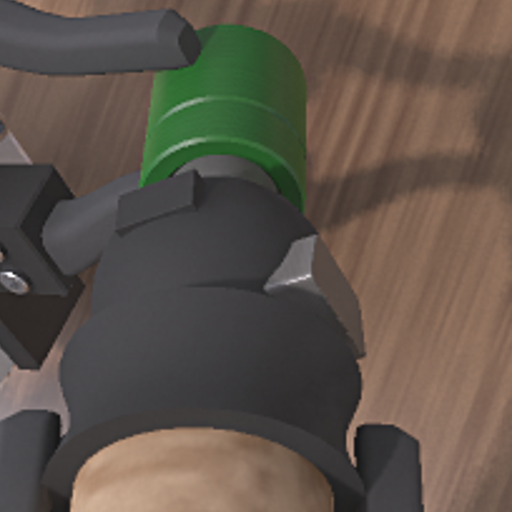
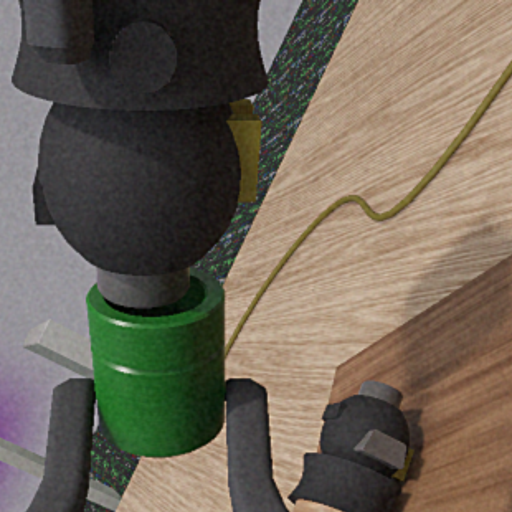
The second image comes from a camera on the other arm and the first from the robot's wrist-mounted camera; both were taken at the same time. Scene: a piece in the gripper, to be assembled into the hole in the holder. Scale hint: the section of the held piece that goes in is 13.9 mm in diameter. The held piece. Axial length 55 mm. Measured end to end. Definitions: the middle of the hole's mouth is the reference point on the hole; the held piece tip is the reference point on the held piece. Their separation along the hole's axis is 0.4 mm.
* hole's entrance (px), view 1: (221, 205)
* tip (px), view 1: (222, 195)
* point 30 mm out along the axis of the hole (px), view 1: (207, 389)
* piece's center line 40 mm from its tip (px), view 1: (205, 463)
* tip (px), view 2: (143, 287)
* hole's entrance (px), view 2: (155, 292)
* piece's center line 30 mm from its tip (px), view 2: (141, 77)
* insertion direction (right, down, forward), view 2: [0.03, 0.83, 0.55]
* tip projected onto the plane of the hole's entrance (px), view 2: (143, 289)
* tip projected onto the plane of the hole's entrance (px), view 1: (222, 193)
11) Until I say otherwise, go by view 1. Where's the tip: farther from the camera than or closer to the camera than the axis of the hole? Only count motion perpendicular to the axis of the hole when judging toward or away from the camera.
closer
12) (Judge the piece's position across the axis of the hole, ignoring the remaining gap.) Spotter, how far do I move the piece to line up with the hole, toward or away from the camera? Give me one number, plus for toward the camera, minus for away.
-2.1 mm
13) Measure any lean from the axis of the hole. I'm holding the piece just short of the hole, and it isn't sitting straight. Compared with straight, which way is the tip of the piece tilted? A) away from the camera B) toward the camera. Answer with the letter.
B
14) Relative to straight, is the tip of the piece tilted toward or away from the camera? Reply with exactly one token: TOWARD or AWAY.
TOWARD
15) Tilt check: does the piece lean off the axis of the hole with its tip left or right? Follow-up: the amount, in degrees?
left, 1°
